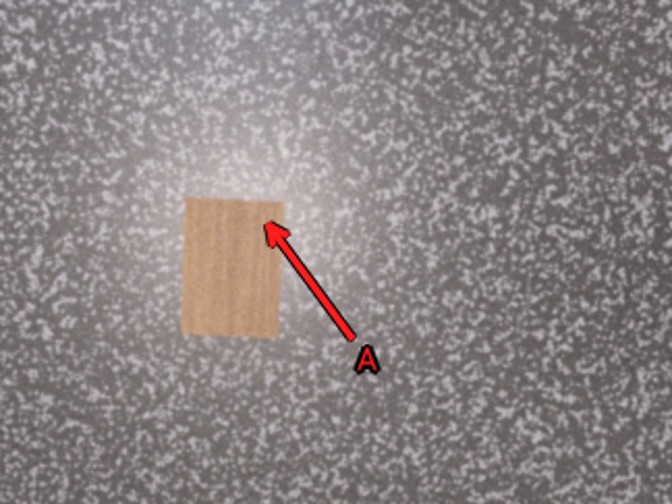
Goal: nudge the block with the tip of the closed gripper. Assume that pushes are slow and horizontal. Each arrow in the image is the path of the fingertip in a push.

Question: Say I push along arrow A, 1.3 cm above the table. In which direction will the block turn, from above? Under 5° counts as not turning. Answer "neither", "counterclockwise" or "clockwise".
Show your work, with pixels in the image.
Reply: The push goes from [351, 337] to [269, 226].
In the image, it goes mostly up.
The center of mass is at [232, 266].
The push's line passes right of the center of mass.
Pushing up, right of the center of mass, turns it counterclockwise.
Answer: counterclockwise
